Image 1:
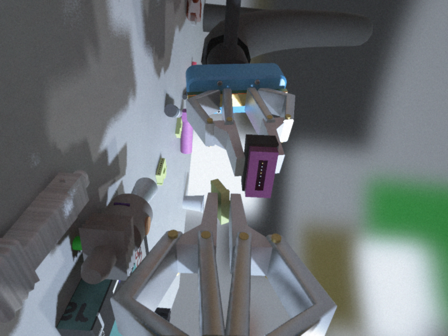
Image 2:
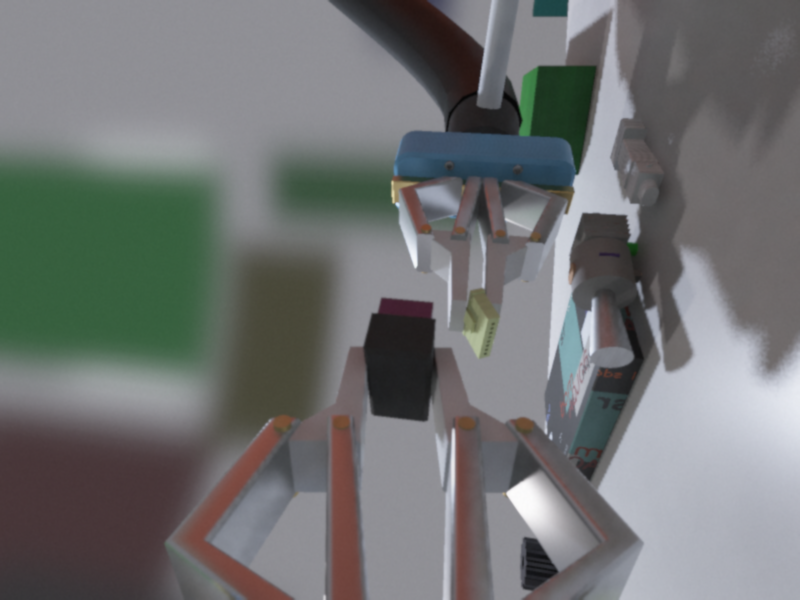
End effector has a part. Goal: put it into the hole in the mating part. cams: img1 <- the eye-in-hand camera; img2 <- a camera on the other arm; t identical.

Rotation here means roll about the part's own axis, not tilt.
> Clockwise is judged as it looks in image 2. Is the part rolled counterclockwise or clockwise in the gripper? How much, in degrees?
2.9° clockwise
